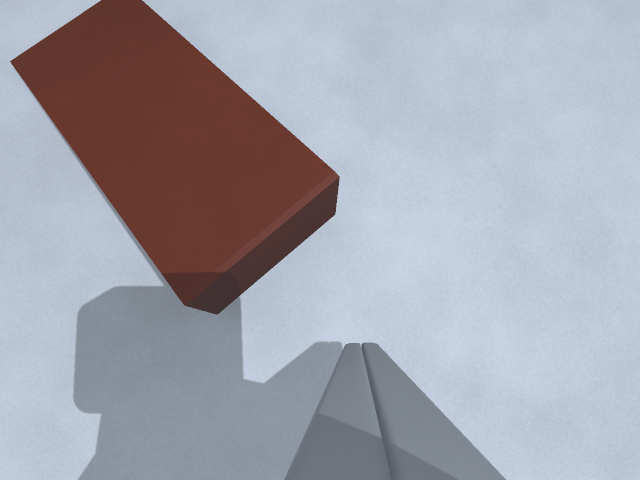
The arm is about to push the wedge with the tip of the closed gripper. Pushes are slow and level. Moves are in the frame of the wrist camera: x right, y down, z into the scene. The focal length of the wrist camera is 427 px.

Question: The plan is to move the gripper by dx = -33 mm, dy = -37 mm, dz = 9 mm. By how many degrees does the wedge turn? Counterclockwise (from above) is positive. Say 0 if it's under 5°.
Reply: 0

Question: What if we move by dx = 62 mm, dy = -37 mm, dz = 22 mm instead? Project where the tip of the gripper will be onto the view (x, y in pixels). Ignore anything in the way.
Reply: (559, 206)

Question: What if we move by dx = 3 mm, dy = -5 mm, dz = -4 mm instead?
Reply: (376, 333)

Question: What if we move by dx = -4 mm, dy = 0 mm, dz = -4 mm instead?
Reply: (345, 353)

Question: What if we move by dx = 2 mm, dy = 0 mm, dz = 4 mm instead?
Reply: (365, 345)
